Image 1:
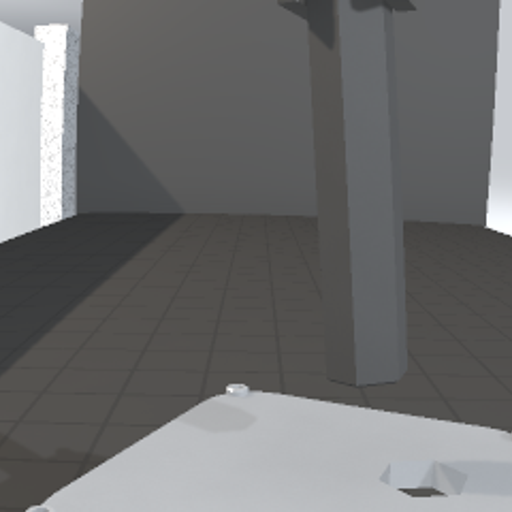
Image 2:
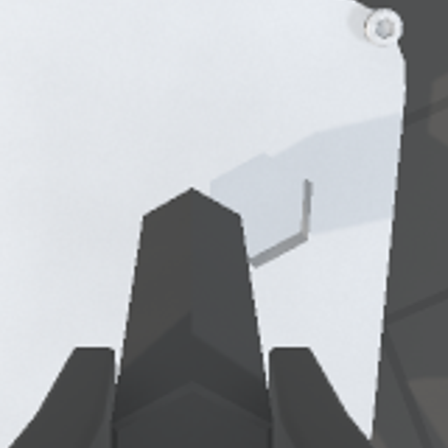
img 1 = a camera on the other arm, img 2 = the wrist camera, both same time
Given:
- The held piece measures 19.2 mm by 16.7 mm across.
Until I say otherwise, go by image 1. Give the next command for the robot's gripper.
Swing the held piece's tail end 6 deg to the right, pivoting on its tip. Turn it 2 deg clockwise, as seen from its tail end. Shift the held piece 15.0 mm to the right and 3.0 mm toward the viewer. Then slide it straight in.
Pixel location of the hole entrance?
(424, 477)
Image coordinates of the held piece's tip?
(367, 376)
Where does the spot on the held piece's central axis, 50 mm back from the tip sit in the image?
(357, 154)
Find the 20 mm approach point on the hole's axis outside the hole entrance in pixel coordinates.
(432, 397)
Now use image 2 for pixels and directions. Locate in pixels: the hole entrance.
(260, 211)
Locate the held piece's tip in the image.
(192, 242)
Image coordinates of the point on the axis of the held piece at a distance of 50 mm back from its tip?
(192, 334)
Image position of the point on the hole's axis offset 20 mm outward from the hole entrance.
(277, 236)
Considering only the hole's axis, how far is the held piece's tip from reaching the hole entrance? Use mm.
22.8 mm
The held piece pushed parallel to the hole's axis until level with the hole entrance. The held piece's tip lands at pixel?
(179, 212)
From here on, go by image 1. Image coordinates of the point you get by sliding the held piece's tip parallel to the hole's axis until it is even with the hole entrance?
(361, 467)
